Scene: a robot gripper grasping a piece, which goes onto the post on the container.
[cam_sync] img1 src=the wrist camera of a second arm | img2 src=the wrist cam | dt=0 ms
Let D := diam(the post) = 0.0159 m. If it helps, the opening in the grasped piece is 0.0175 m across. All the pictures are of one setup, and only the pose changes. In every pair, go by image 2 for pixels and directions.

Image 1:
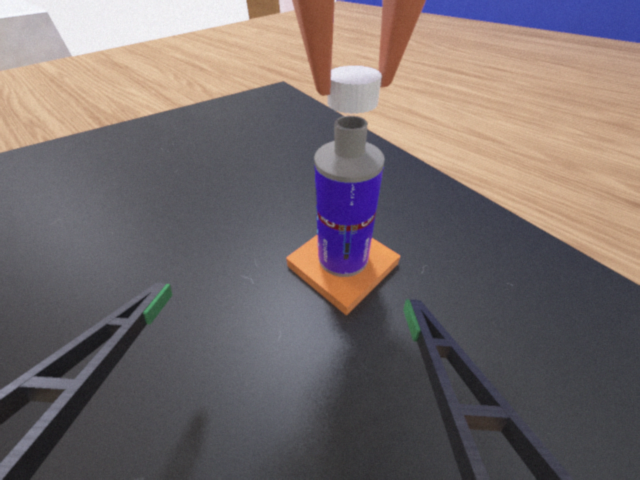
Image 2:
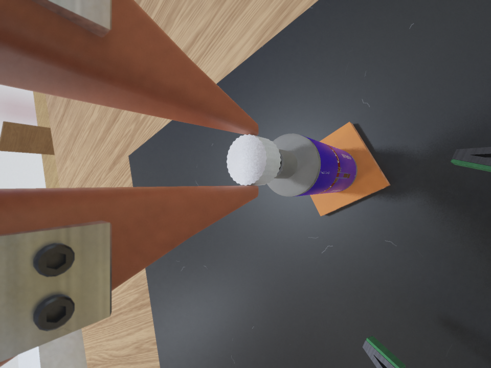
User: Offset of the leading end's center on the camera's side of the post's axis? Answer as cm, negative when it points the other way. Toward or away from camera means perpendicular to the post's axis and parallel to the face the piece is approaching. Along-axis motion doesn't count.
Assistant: 0.0
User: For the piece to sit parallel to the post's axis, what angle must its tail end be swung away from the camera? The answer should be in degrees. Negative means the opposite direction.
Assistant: 0
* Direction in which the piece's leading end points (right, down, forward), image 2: [0.62, 0.00, 0.78]

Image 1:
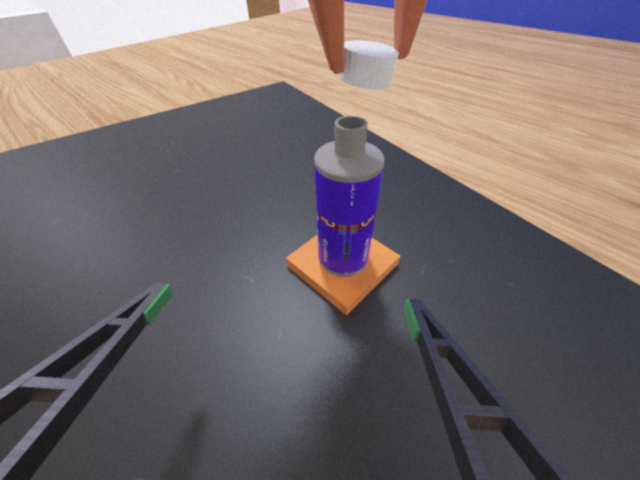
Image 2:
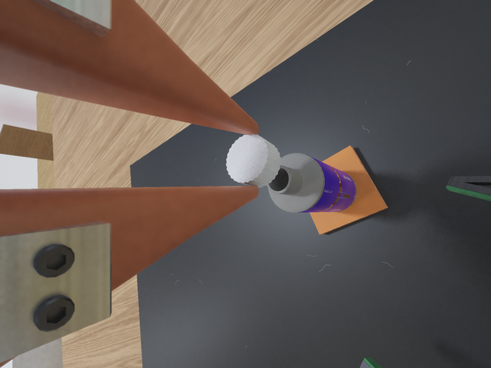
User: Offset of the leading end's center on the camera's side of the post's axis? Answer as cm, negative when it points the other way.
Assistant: -0.1
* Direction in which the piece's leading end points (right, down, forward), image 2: [0.58, 0.20, 0.79]

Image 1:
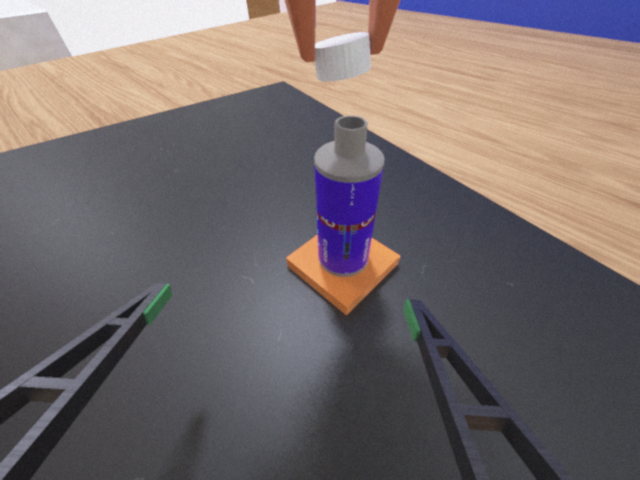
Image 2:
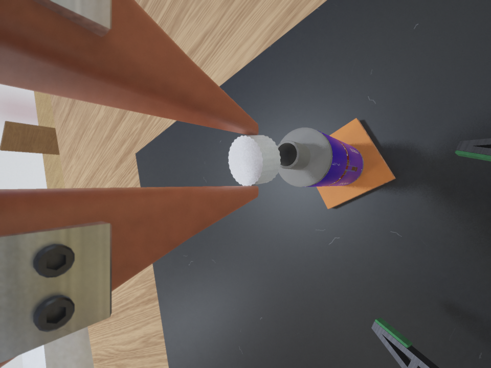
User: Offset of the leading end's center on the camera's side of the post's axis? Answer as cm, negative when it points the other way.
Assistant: 0.0
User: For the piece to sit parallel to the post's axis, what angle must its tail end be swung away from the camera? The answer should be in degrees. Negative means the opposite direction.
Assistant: -7
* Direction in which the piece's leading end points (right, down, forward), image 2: [0.73, -0.14, 0.67]

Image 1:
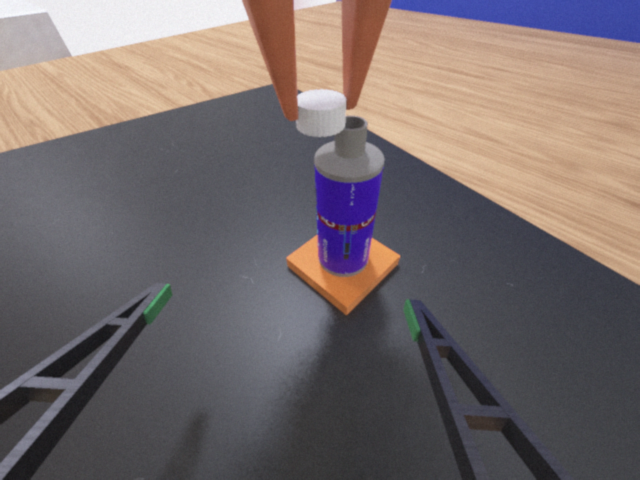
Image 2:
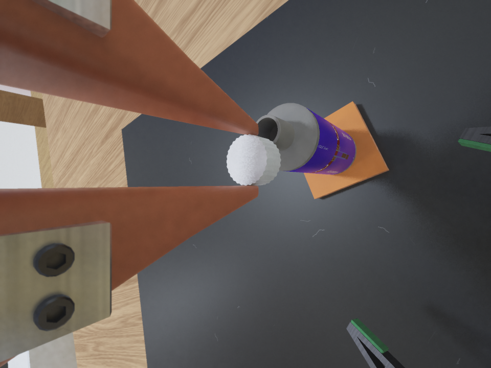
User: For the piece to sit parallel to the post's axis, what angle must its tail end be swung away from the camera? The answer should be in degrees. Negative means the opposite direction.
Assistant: 0
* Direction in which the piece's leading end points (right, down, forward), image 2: [0.61, 0.00, 0.79]
